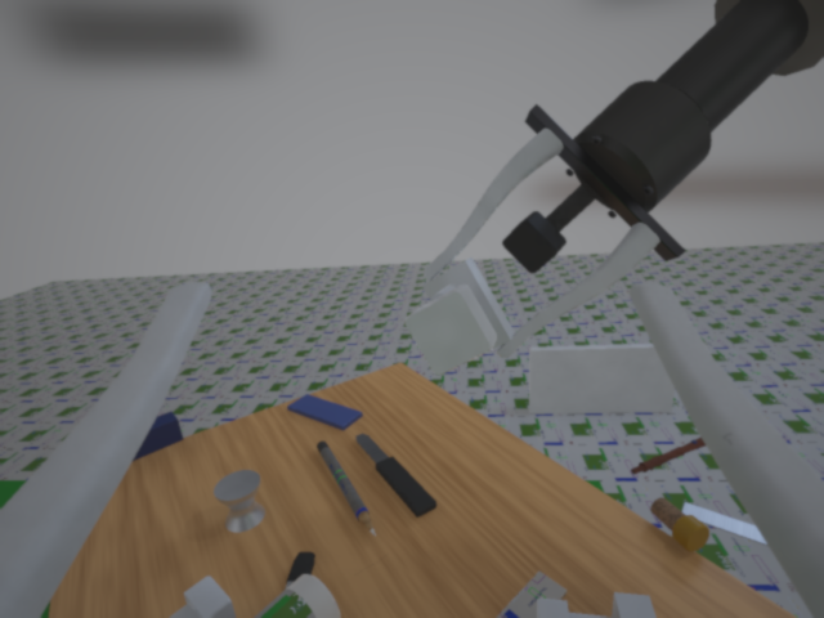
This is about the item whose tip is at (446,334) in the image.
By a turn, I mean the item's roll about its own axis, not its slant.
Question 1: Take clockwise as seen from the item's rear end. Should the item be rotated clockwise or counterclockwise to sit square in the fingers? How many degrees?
Clockwise, 14.6°
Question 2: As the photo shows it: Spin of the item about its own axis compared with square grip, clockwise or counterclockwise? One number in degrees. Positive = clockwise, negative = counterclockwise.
14.6
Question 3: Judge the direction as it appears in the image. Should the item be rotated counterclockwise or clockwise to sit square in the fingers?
Counterclockwise
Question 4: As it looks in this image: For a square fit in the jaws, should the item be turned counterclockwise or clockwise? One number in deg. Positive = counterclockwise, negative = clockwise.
14.6
